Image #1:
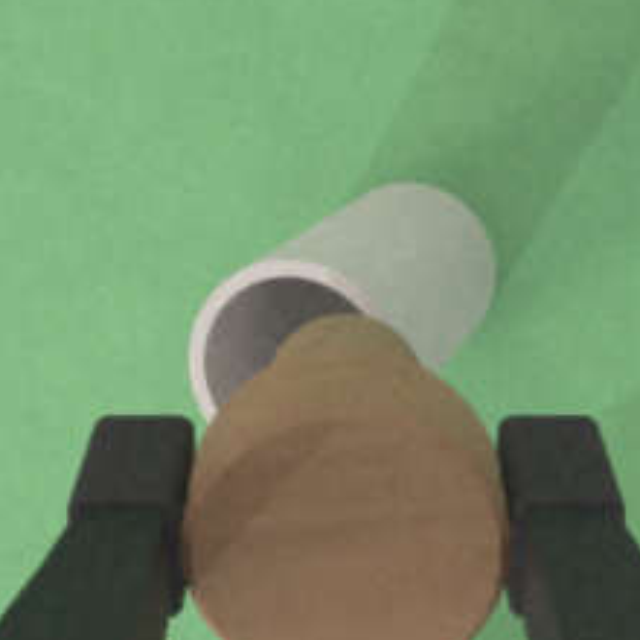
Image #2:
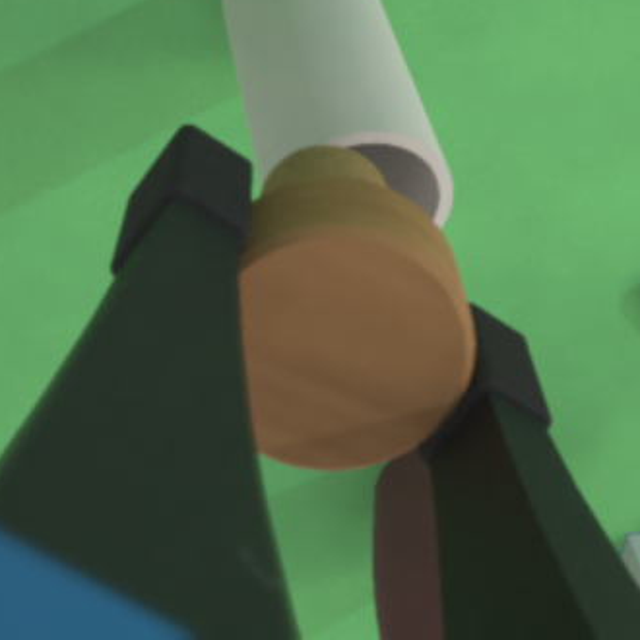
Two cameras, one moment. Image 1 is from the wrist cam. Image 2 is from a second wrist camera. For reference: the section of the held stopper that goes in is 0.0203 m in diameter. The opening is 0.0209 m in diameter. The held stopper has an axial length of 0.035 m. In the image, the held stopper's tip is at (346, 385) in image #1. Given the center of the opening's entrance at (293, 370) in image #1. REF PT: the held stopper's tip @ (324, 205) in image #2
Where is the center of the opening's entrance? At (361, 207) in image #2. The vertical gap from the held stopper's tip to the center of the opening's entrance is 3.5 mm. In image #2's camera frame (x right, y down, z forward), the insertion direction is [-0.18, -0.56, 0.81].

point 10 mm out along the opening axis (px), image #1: (263, 396)
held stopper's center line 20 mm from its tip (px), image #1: (346, 474)
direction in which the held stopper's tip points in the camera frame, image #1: [0.00, -0.41, 0.91]
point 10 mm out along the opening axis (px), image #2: (377, 259)
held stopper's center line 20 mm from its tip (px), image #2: (329, 282)
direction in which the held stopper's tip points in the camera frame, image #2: [-0.03, -0.32, 0.95]
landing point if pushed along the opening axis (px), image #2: (319, 187)
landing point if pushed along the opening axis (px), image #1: (355, 376)
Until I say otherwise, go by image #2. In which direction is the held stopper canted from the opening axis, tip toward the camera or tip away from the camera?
away
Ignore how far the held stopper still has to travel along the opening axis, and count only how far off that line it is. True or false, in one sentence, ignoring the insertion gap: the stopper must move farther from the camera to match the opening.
True, it must move farther from the camera.
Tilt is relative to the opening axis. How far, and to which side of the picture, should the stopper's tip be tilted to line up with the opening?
5° to the left
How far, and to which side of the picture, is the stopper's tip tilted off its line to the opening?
5° to the right
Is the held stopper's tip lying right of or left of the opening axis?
left
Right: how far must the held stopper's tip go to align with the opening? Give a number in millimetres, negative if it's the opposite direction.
4.5
